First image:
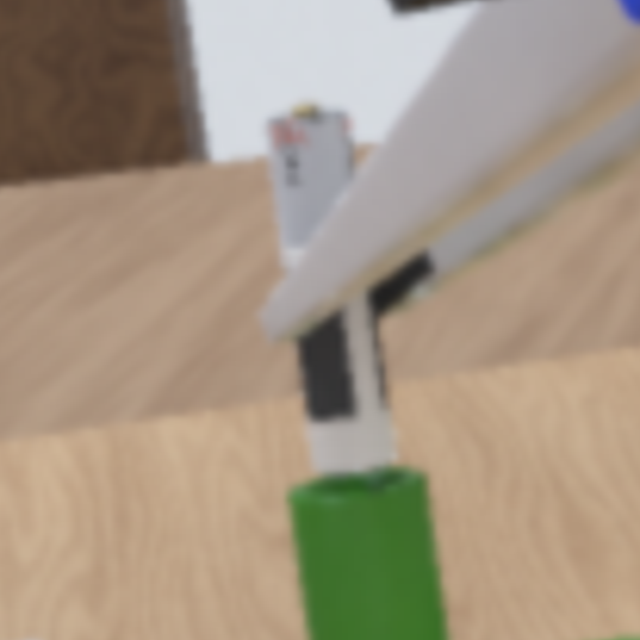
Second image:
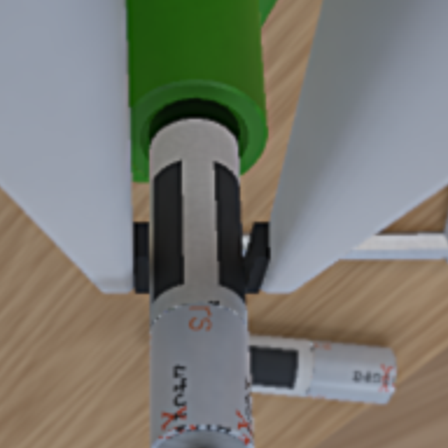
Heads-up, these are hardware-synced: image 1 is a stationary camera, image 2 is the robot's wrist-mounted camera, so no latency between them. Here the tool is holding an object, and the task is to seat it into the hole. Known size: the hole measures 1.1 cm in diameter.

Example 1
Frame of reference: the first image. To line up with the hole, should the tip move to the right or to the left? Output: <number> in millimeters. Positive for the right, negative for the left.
0
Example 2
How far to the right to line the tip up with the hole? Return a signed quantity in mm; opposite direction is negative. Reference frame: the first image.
0
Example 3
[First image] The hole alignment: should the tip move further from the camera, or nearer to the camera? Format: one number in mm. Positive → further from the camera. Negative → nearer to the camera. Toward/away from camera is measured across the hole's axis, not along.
0
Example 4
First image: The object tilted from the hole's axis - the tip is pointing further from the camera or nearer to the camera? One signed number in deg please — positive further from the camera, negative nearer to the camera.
0
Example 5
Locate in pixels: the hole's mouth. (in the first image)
(356, 481)
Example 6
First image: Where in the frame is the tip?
(355, 466)
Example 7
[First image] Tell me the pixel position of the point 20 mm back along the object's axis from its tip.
(333, 307)
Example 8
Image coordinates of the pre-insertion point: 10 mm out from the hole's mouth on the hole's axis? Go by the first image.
(345, 403)
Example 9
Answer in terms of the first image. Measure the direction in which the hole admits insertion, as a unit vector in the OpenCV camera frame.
[0.14, 0.97, 0.18]
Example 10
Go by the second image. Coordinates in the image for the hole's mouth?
(194, 139)
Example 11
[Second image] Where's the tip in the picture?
(193, 150)
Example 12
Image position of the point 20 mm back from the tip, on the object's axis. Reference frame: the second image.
(197, 277)
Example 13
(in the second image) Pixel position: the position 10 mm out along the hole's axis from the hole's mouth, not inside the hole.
(195, 199)
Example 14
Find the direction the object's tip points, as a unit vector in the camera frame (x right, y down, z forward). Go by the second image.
[0.00, -0.81, 0.59]
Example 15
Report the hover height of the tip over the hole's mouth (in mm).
2
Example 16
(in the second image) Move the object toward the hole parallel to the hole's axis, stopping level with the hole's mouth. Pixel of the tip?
(193, 138)
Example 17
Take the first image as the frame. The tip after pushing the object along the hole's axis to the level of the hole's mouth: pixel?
(357, 481)
